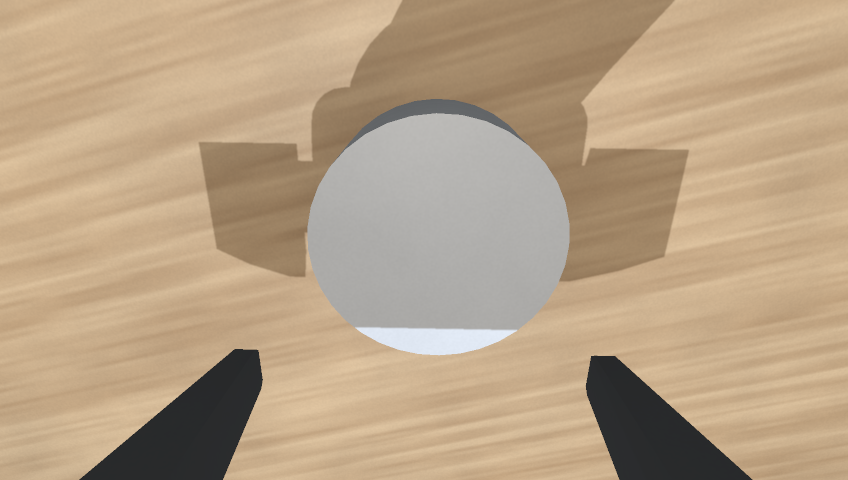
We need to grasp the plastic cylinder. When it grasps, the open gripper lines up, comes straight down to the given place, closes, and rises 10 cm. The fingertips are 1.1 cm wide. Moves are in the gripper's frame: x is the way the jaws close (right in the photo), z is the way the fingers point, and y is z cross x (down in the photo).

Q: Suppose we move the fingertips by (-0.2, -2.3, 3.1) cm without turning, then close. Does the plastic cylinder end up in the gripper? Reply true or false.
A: true

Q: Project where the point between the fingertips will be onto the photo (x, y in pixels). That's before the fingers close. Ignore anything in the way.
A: (419, 229)

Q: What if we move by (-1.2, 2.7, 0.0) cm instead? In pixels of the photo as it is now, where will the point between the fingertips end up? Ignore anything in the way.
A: (378, 451)

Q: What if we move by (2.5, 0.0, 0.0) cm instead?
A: (529, 370)
